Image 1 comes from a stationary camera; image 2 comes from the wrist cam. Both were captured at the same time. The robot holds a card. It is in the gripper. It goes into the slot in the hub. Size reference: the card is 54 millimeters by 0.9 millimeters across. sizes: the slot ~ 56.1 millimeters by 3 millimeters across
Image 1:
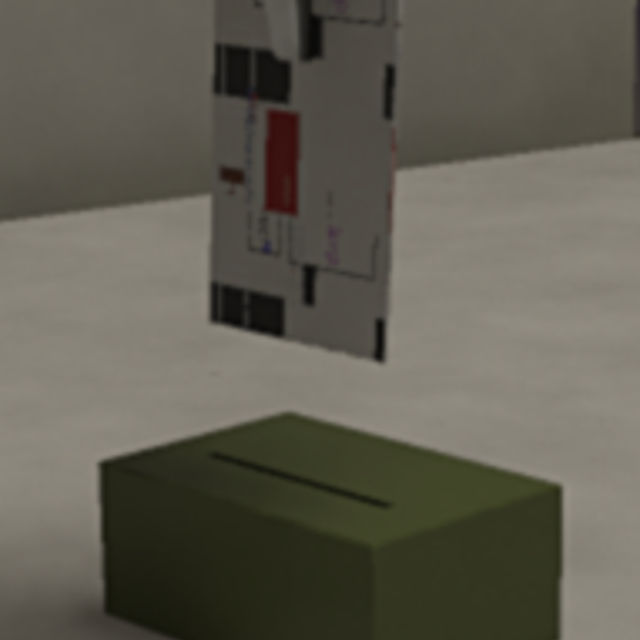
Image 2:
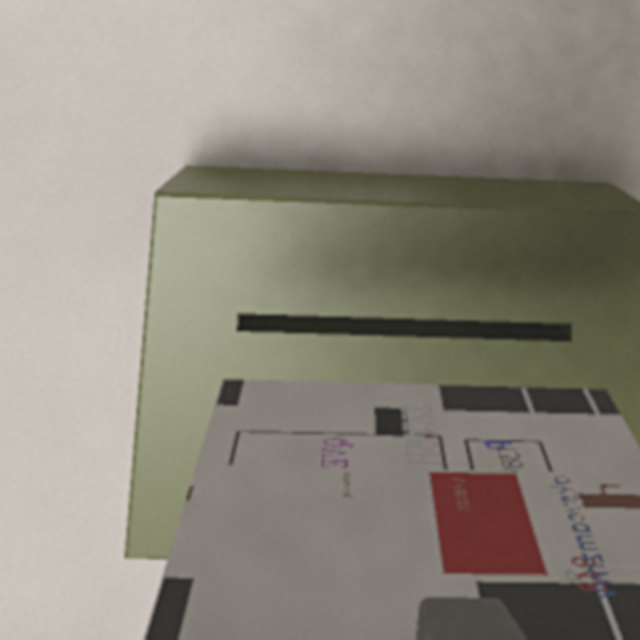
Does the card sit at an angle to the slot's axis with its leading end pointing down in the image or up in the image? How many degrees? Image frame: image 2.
3.8° up

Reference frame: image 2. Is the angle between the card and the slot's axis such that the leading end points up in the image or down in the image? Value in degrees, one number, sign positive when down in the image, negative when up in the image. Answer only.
-3.8

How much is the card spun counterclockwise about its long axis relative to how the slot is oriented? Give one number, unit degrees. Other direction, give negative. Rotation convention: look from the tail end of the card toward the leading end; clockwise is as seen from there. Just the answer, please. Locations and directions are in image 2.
0.0
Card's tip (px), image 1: [295, 342]
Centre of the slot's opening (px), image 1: [297, 479]
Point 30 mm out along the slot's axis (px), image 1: [294, 343]
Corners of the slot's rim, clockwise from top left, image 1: [205, 455], [215, 452], [395, 505], [385, 508]
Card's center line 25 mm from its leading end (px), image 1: [298, 224]
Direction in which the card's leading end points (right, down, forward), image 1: [-0.04, 0.97, 0.25]
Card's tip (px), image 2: [416, 386]
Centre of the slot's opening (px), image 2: [406, 327]
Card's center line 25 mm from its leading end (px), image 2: [428, 469]
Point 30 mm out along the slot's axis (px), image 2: [416, 385]
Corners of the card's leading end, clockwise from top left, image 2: [232, 378], [596, 388], [596, 394], [232, 385]
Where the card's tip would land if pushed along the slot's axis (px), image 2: [406, 328]
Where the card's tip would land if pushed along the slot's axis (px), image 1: [297, 479]

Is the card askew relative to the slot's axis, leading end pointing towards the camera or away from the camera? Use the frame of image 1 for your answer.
Towards

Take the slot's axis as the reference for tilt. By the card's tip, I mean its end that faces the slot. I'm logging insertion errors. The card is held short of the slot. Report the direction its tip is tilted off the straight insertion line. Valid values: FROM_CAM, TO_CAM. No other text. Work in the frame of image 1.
TO_CAM
